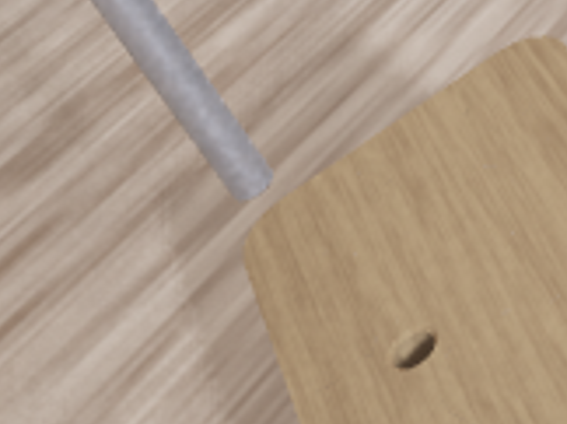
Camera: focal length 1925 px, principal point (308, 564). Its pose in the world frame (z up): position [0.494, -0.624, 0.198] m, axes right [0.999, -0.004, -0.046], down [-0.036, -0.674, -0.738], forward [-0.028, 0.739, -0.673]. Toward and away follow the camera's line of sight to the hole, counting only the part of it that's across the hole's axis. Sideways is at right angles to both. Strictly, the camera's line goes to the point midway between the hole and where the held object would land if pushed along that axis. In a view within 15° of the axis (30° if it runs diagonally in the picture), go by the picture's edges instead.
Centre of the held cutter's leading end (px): (255, 187)
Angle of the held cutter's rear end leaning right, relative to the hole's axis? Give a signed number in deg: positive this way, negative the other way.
2.5
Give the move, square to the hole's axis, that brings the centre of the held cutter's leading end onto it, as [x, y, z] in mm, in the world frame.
[3.3, -1.1, 1.7]
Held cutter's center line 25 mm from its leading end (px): (143, 30)
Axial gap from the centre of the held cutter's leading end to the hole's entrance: 33.1 mm
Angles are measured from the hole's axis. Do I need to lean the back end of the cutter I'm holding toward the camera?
Yes.
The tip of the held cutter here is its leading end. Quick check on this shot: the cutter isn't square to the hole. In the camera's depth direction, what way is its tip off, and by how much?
Toward the camera, 2.5°
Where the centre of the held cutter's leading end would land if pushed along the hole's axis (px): (386, 354)
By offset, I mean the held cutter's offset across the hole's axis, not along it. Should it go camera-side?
Yes.
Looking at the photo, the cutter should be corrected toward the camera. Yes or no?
Yes
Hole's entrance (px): (411, 347)
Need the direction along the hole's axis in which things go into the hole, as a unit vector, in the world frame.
[0.48, 0.10, -0.87]
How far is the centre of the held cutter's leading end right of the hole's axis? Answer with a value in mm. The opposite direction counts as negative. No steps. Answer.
-3.1
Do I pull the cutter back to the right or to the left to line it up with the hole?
right
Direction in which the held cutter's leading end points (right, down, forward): [0.50, 0.60, 0.62]
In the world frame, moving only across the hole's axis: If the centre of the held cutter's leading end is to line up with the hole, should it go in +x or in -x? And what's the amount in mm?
+x, 3.3 mm
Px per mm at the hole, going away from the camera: 4.6
